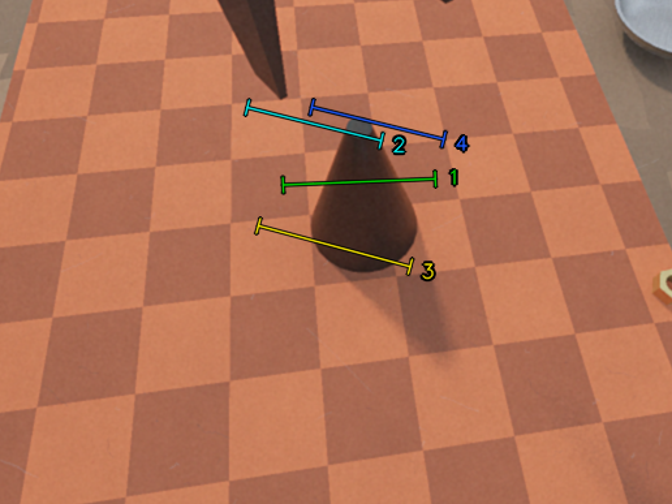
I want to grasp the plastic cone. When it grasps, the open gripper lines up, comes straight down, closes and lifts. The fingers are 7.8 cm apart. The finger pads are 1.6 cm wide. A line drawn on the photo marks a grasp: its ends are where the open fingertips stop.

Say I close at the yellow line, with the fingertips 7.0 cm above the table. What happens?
The fingers miss it, and close on air.
